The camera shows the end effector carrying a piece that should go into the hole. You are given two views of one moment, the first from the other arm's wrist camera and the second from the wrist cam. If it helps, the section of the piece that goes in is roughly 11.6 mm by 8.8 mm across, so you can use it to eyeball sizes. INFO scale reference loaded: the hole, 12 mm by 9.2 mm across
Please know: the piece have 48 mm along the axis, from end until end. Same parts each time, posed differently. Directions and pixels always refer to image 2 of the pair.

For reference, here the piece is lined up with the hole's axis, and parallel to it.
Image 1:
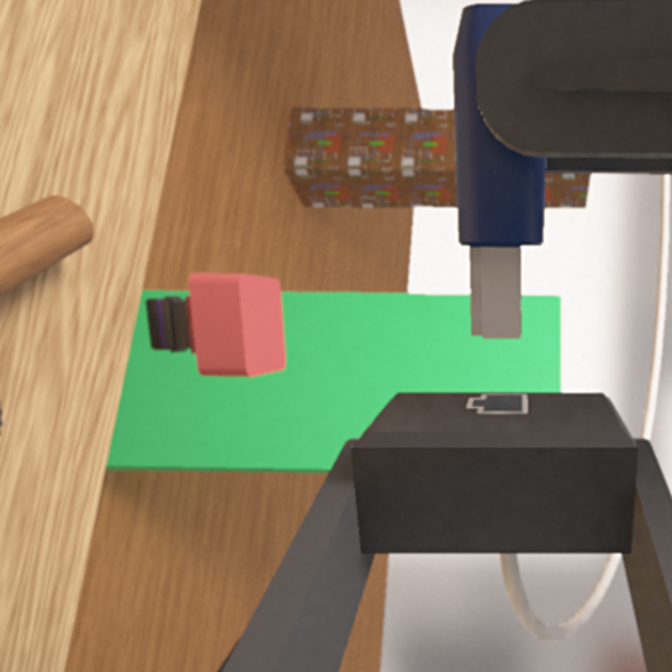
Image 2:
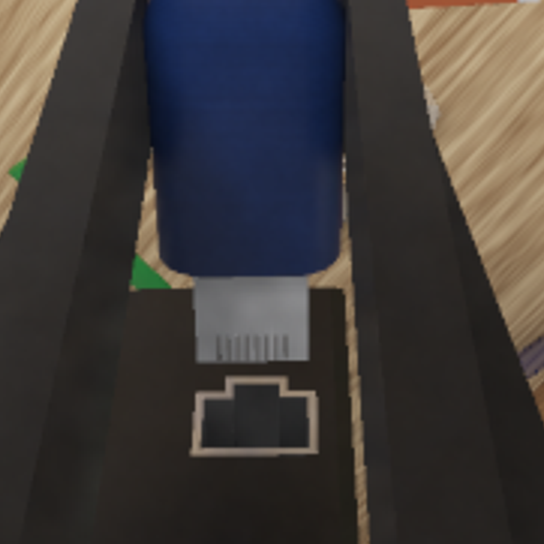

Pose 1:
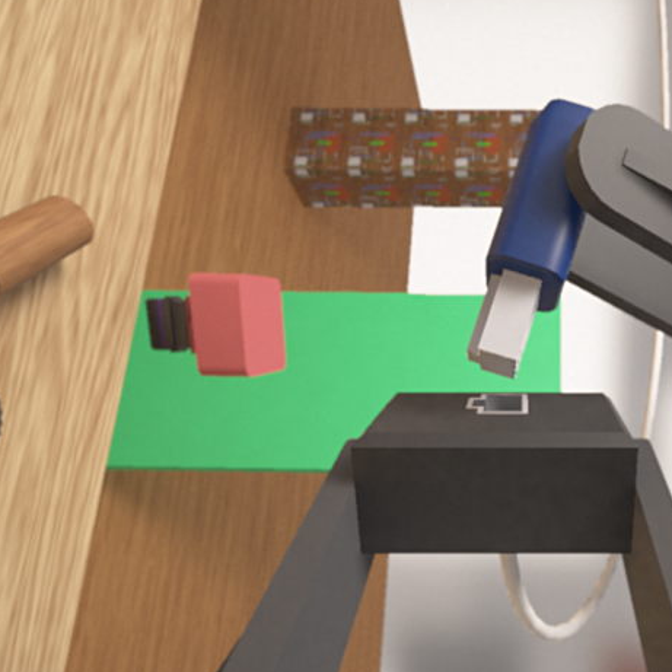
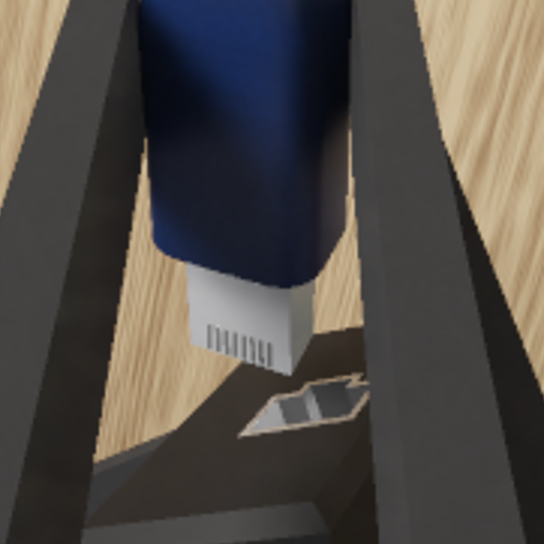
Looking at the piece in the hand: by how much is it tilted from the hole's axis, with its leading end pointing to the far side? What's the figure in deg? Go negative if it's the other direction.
30
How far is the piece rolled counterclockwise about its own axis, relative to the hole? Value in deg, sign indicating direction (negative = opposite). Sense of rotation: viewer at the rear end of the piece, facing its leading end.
-2
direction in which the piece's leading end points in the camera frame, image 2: [0.00, 0.88, 0.48]

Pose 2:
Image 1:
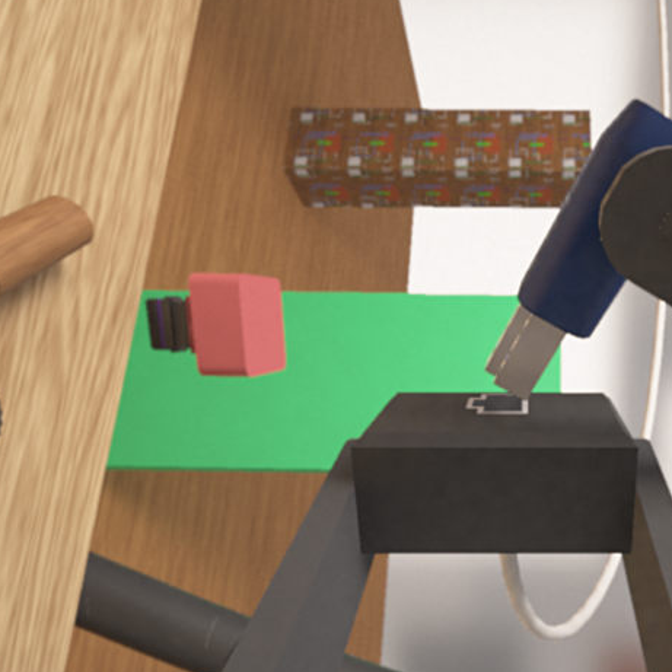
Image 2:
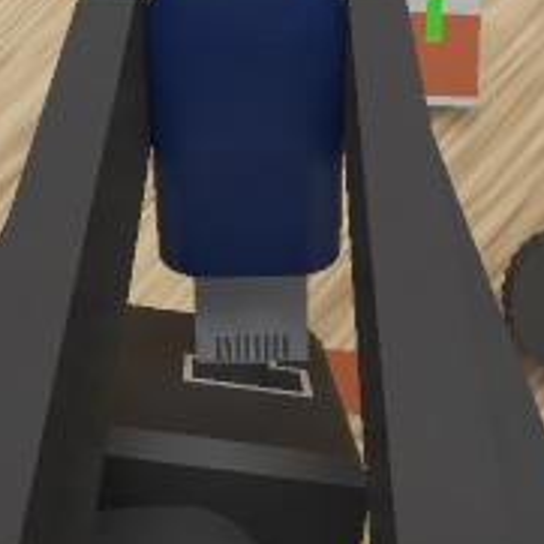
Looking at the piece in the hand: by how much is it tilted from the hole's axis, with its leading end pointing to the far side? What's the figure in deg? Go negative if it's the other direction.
30
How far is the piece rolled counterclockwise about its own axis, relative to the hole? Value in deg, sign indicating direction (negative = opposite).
-2
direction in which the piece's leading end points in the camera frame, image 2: [0.00, 0.88, 0.48]

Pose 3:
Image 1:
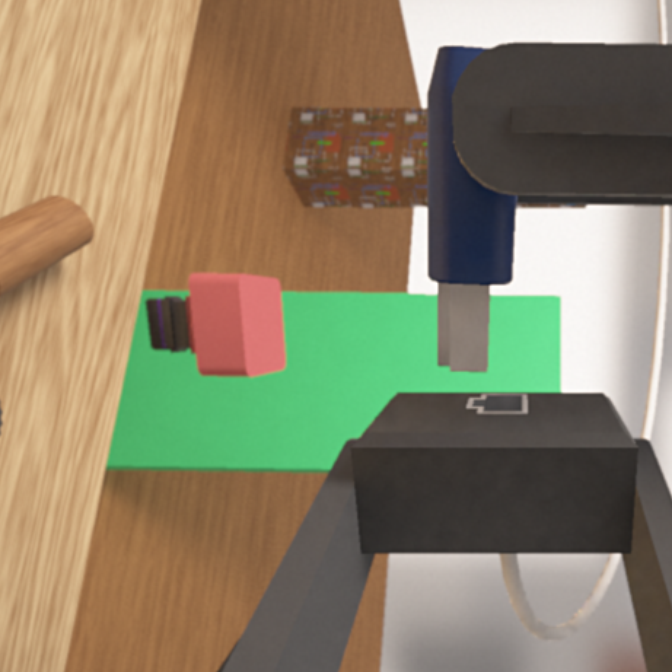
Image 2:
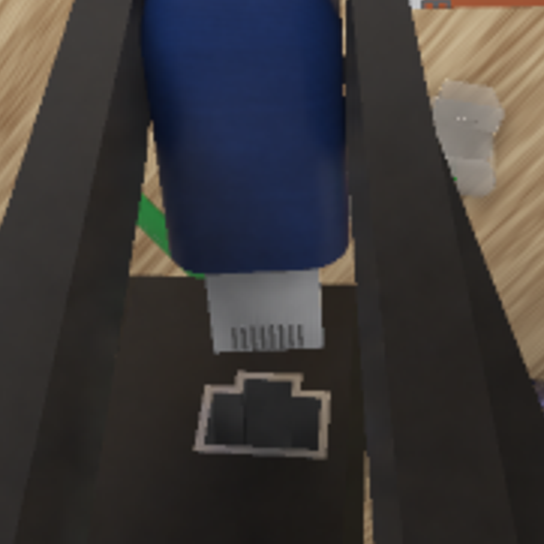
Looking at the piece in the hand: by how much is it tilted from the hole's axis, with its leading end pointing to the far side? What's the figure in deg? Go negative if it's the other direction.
3
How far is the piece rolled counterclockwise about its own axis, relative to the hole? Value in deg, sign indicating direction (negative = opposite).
5
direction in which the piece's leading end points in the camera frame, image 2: [0.04, 0.85, 0.52]
